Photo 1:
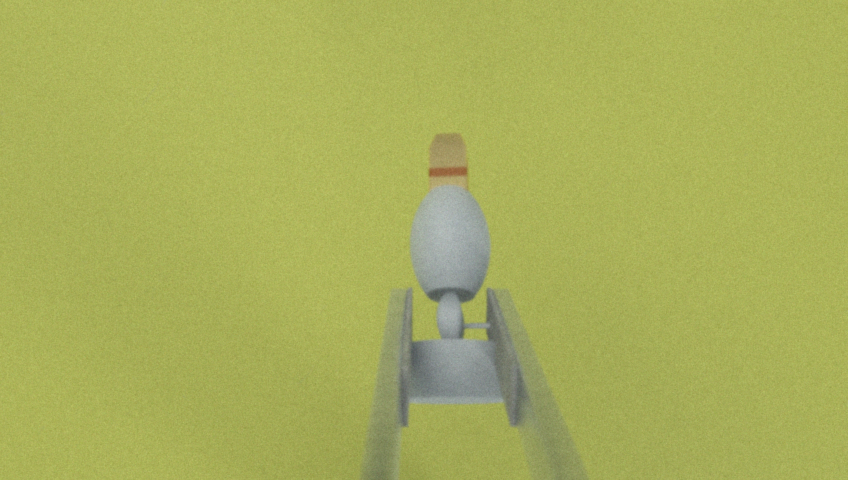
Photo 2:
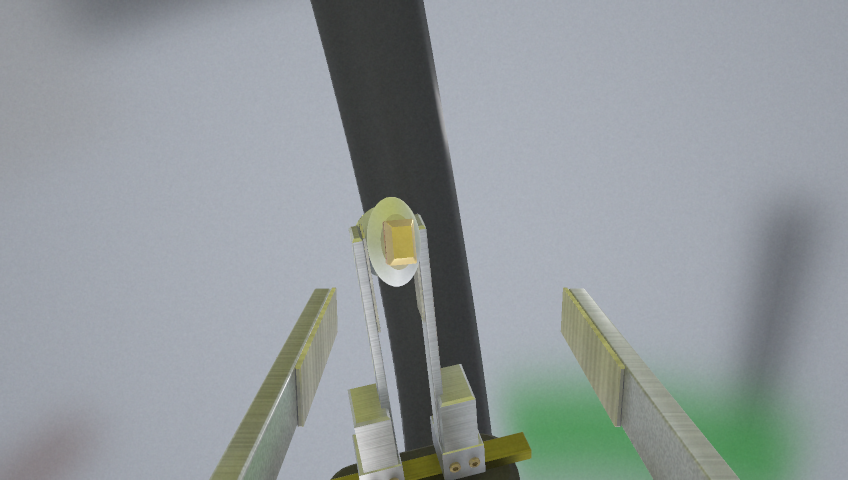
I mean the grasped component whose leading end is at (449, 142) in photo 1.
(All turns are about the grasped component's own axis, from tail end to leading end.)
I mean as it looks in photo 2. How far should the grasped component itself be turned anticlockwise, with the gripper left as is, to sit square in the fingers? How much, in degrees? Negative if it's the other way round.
6
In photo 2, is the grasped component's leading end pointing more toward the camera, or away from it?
toward
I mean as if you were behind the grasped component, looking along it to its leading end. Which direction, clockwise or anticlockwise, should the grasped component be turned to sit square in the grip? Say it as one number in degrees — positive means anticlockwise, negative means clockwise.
-6
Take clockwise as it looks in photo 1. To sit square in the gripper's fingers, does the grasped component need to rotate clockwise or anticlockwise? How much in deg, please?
6° clockwise
